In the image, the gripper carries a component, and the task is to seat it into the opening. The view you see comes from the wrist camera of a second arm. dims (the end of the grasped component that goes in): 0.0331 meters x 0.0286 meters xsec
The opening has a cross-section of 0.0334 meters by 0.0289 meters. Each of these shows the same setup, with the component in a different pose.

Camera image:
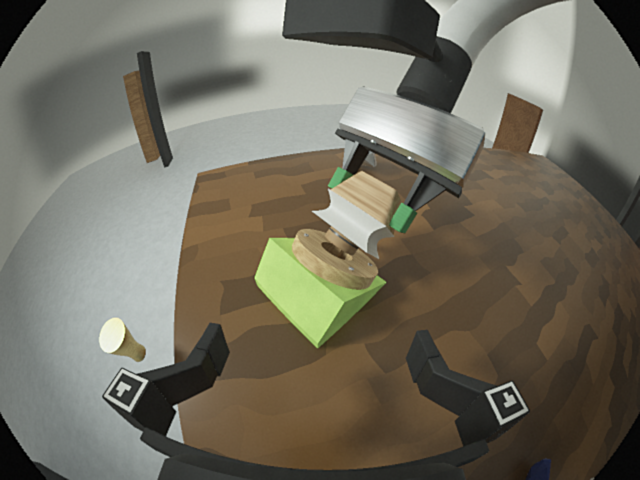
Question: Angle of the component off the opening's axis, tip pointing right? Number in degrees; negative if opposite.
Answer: -8
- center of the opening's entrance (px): [336, 250]

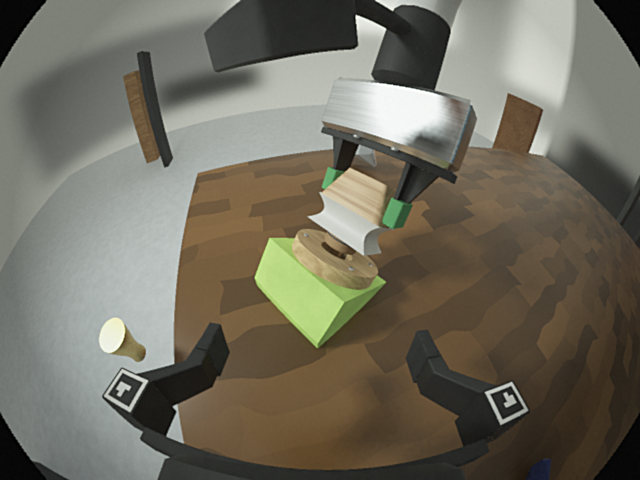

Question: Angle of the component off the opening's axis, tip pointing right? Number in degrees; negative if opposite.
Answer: 0
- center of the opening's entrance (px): [336, 250]

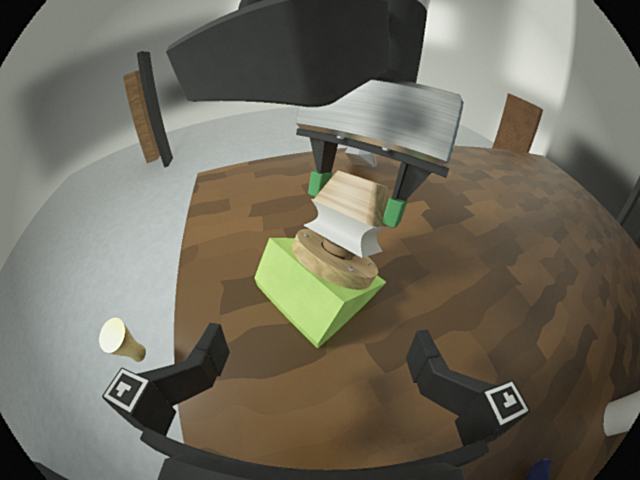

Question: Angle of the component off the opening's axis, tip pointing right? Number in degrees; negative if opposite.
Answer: 8
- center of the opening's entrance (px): [336, 250]

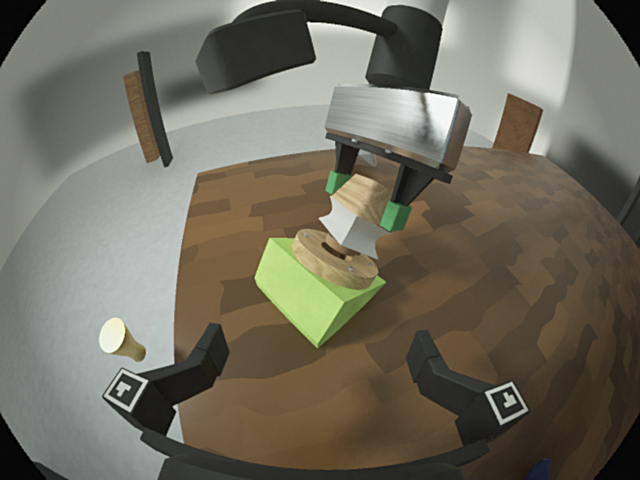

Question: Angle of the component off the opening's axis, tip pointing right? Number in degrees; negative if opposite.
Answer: -2
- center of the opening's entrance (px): [336, 250]

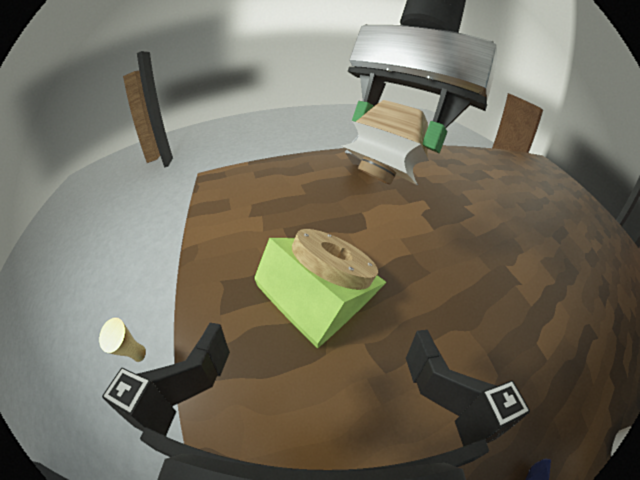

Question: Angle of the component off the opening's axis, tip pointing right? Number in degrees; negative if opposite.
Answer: 0
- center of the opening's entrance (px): [336, 250]
